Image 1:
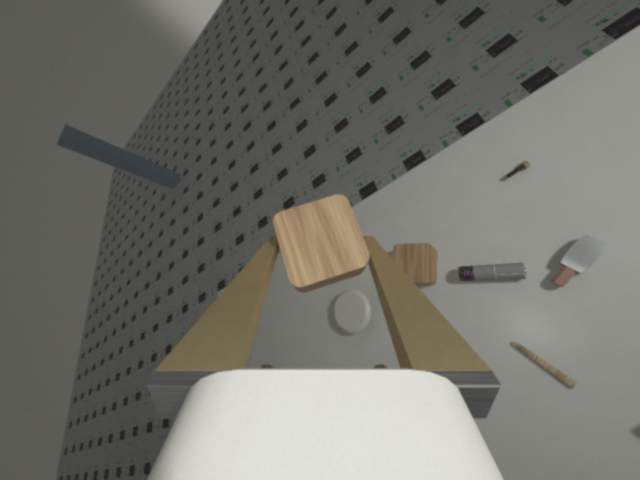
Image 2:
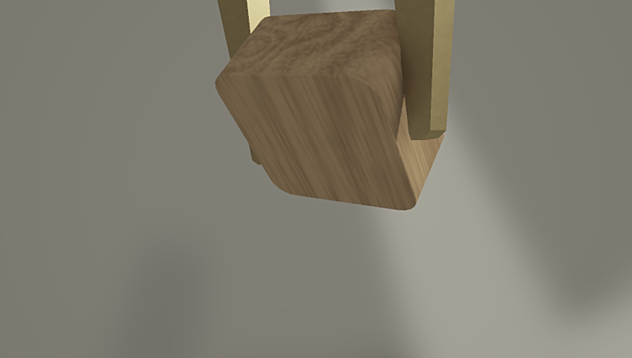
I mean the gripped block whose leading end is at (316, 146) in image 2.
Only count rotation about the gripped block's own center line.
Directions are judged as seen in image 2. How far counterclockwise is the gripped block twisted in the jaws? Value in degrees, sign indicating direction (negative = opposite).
-18
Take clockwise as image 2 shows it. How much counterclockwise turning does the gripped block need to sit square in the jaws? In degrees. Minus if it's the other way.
18
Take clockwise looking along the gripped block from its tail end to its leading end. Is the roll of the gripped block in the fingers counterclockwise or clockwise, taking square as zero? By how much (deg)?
Counterclockwise, 18°
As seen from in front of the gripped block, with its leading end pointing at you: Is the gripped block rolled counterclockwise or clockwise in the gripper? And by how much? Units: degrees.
Clockwise, 18°
